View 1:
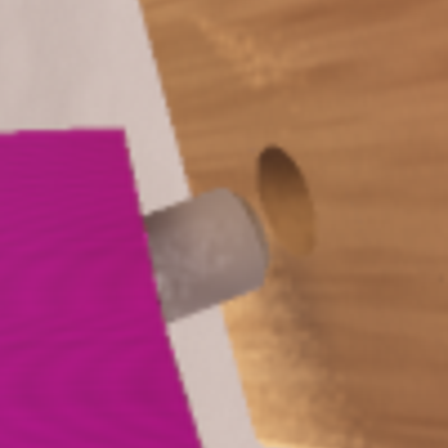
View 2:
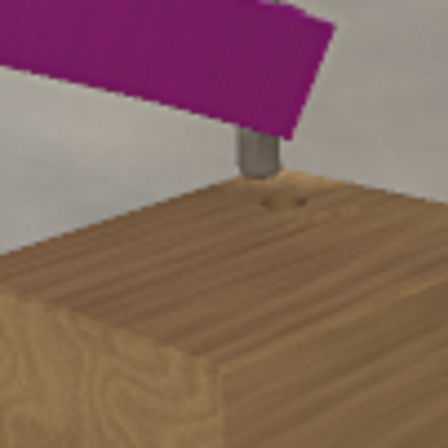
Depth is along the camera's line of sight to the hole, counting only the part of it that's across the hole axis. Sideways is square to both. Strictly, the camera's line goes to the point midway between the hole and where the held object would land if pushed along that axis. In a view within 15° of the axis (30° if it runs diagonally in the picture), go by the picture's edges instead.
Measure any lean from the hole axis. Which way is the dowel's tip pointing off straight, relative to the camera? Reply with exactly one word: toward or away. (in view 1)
toward

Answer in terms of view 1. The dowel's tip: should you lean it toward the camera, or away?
away

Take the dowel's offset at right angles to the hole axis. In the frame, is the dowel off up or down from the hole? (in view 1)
down

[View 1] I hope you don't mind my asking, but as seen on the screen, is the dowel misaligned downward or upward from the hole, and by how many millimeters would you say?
Downward, 1.4 mm

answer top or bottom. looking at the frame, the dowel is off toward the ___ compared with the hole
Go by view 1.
bottom

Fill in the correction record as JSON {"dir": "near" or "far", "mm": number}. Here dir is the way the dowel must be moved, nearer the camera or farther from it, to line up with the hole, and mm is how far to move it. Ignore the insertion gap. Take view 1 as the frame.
{"dir": "far", "mm": 4.8}

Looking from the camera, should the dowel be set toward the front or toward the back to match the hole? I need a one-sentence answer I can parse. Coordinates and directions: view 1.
It should be set toward the back.
